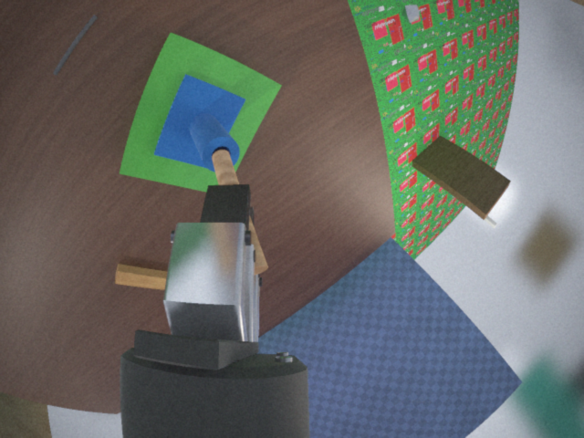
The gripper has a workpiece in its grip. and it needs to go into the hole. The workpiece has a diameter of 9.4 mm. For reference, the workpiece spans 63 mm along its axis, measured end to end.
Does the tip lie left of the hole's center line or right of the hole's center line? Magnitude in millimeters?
0.7 mm left
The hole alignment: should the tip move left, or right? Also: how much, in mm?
0.7 mm right
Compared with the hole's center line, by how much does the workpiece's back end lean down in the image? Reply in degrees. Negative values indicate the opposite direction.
18
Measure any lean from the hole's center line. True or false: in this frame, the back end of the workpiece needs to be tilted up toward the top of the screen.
True
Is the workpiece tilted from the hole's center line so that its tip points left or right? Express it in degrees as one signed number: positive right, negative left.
6
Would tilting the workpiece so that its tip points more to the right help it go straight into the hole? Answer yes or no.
no
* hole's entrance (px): (221, 155)
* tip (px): (220, 156)
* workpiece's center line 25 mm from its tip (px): (231, 193)
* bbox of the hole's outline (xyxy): [212, 146, 230, 163]
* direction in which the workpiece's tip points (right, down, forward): [-0.36, -0.82, 0.45]
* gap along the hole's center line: 1.6 mm
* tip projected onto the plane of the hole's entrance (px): (220, 155)
